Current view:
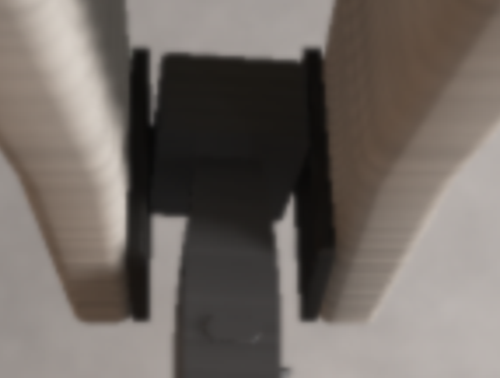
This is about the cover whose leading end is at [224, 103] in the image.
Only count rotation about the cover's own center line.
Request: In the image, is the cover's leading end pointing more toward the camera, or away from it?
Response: away
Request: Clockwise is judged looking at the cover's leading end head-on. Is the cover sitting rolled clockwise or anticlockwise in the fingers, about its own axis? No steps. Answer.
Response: anticlockwise
